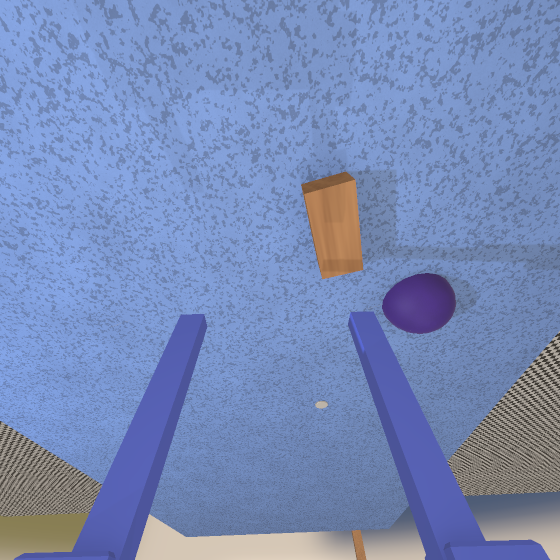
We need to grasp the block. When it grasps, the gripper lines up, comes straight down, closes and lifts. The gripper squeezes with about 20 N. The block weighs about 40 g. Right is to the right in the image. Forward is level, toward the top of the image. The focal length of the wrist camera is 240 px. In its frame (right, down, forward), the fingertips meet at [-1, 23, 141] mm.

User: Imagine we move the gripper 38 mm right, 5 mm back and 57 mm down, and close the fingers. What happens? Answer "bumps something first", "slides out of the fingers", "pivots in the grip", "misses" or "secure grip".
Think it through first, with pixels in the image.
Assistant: Open fingertips: [271, 272] and [376, 270]
Their height above the table: 34 mm
Way in: clear.
Between the pads: nothing. They close 8 mm short of it.
Answer: misses

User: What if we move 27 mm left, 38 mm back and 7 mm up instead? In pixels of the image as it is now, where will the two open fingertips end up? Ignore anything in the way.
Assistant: [172, 368] and [300, 366]

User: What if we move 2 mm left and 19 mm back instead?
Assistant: [208, 340] and [341, 338]
